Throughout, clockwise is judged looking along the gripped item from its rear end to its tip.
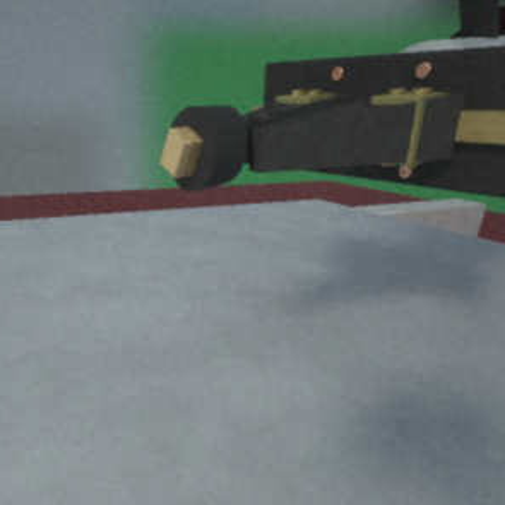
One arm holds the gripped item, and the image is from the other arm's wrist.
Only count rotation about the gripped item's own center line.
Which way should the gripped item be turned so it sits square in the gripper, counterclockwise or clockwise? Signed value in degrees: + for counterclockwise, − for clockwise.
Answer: -28.1
